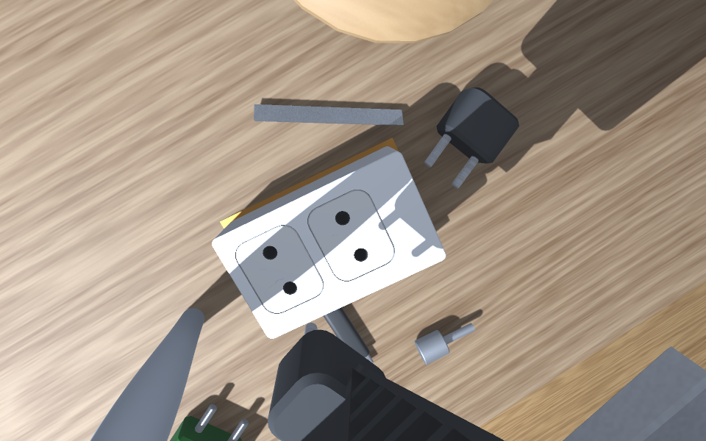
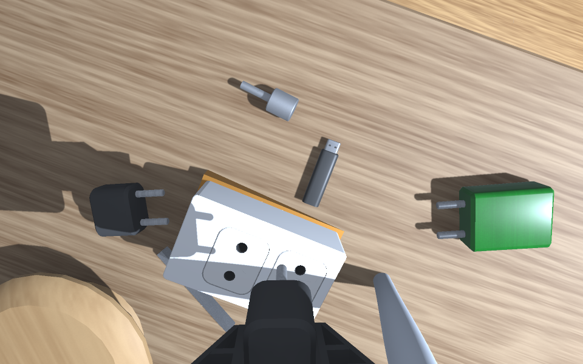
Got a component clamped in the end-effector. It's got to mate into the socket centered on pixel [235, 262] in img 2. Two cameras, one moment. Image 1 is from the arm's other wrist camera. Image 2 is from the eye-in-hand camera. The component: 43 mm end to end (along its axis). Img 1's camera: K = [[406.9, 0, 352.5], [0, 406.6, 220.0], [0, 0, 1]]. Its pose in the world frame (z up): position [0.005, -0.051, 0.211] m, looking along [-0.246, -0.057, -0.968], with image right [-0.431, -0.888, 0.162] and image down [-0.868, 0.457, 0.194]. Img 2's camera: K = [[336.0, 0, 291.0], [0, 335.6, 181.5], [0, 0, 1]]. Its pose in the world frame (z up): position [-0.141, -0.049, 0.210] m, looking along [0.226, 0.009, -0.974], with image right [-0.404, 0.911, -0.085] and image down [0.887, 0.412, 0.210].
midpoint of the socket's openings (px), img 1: (351, 236)
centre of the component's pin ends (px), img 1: (331, 342)
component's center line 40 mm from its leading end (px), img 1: (333, 423)
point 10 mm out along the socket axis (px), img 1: (353, 243)
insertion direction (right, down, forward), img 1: [-0.05, -0.25, 0.97]
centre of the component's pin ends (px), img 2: (281, 287)
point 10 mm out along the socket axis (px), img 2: (233, 271)
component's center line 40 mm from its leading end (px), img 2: (280, 358)
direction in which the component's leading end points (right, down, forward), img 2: [-0.01, -0.26, 0.97]
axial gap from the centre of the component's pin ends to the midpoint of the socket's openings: 4.3 cm
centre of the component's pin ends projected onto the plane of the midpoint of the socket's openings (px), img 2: (281, 244)
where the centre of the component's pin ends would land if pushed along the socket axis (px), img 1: (331, 292)
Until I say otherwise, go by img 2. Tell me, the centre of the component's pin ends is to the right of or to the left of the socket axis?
right
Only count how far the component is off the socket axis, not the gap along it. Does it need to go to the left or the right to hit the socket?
left
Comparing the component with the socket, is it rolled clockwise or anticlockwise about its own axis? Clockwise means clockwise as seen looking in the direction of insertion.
anticlockwise
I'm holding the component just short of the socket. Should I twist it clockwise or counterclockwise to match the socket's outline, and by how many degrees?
Clockwise, 23.9 degrees.
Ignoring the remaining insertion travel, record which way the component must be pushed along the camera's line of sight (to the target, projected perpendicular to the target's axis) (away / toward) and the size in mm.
Away, 14 mm
